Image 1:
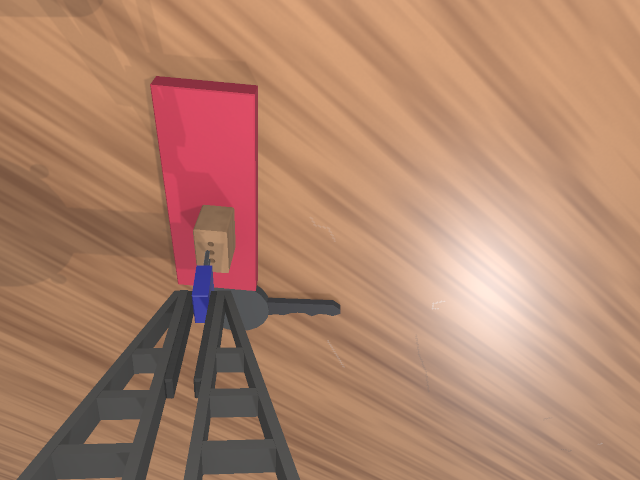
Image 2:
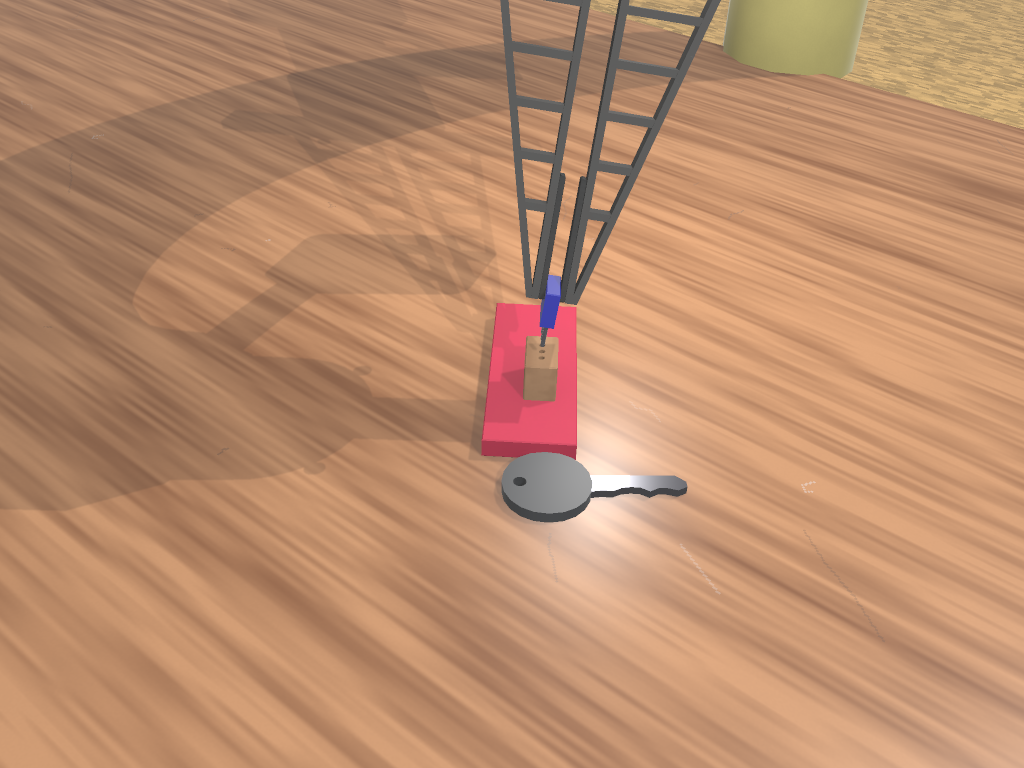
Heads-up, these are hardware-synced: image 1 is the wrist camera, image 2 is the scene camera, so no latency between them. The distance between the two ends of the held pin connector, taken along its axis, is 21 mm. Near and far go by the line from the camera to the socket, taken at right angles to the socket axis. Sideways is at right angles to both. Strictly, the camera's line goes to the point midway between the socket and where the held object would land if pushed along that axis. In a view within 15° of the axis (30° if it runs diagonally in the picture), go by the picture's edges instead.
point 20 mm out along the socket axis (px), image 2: (545,298)
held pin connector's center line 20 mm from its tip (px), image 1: (201,308)
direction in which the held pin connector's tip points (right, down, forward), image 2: [-0.15, 0.78, 0.60]
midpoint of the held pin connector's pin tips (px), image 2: (542,339)
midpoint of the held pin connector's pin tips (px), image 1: (208,260)
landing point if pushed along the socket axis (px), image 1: (211,251)
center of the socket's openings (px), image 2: (541,351)
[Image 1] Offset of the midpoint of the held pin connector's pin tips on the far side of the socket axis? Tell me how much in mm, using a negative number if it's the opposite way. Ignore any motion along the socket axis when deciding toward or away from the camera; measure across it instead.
-0.6
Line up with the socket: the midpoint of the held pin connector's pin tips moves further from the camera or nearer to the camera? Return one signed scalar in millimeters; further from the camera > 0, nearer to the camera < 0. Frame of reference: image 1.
0.6
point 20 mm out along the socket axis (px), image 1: (196,298)
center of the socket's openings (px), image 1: (211,252)
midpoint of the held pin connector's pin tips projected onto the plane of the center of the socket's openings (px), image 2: (541,350)
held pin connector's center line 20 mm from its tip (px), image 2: (553,286)
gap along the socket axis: 4.2 mm
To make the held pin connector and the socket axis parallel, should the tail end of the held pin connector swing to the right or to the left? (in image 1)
left
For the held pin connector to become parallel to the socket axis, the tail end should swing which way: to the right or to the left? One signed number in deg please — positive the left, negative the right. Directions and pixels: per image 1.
7
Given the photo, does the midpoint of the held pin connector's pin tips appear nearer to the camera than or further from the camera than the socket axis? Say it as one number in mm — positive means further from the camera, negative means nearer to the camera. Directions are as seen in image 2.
0.6
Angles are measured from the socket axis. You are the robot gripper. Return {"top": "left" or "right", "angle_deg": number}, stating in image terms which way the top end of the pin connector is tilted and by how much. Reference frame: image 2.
{"top": "right", "angle_deg": 7}
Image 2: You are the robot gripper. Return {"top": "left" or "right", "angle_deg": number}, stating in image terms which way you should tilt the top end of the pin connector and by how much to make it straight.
{"top": "left", "angle_deg": 7}
